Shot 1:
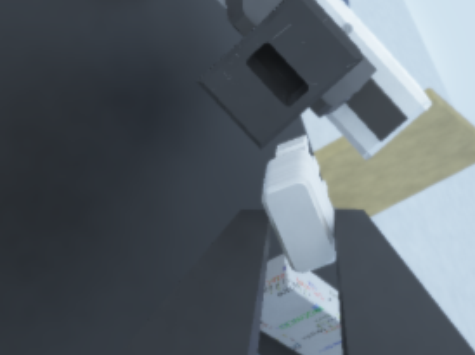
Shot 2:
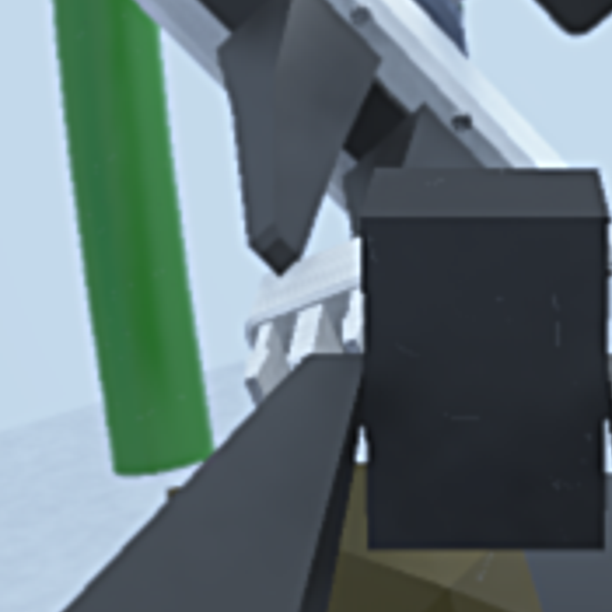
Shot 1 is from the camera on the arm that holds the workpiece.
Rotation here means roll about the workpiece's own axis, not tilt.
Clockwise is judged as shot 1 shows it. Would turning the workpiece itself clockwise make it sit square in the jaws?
Yes
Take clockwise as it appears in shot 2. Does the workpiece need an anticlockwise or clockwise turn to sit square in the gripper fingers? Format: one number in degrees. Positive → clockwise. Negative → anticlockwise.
-21
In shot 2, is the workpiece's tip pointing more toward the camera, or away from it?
Toward
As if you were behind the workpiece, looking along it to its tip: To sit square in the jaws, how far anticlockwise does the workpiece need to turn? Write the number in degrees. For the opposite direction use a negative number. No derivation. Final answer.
-21
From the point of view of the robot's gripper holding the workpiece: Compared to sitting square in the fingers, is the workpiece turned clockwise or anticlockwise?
Anticlockwise
